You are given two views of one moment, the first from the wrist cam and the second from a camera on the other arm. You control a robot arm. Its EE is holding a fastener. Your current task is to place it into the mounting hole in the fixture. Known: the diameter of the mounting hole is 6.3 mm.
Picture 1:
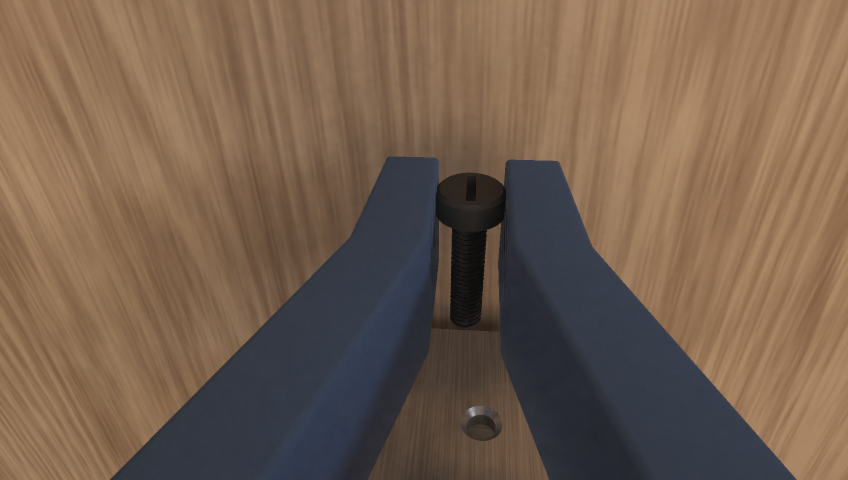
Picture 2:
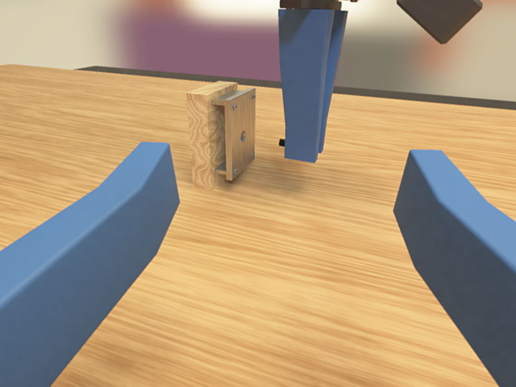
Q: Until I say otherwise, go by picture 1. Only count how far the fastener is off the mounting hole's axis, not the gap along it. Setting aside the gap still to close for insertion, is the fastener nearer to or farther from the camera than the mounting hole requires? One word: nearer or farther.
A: farther

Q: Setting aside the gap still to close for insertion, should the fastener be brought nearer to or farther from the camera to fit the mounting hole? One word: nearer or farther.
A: nearer

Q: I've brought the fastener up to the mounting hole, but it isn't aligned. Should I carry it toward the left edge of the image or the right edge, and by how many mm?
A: The right edge, 4.3 mm
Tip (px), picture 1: (465, 318)
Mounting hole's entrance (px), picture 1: (481, 422)
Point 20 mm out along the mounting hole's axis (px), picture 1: (486, 357)
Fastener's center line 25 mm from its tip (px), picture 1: (470, 206)
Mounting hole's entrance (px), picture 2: (243, 136)
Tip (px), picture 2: (279, 142)
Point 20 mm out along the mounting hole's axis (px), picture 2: (267, 140)
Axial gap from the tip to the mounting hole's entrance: 28.1 mm
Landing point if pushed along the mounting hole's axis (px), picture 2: (245, 137)
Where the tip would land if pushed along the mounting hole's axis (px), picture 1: (461, 414)
